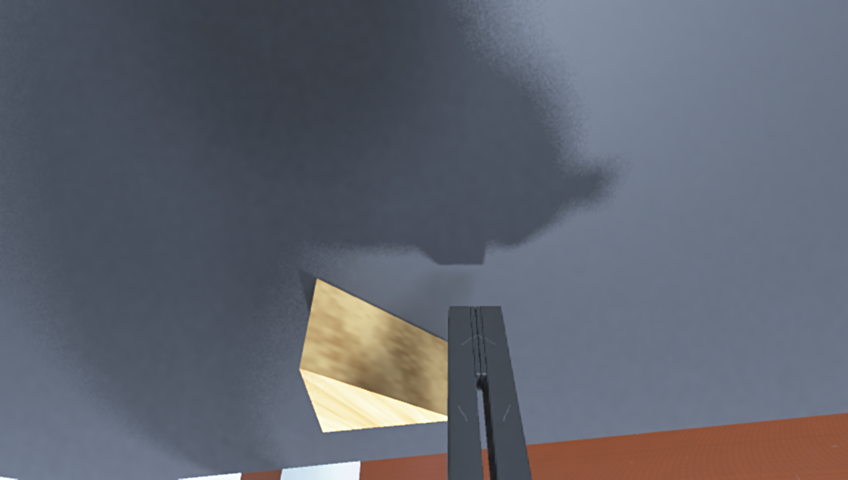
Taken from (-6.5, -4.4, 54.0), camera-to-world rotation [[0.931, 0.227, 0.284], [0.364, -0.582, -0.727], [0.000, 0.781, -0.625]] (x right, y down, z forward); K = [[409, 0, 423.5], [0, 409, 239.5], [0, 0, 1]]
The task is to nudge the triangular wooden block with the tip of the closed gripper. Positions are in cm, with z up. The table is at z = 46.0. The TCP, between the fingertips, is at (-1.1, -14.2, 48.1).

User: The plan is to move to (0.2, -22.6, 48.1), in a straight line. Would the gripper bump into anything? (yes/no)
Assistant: yes

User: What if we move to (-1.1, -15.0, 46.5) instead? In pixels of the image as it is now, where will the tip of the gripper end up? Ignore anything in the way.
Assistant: (459, 284)

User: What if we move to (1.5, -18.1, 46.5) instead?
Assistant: (485, 335)
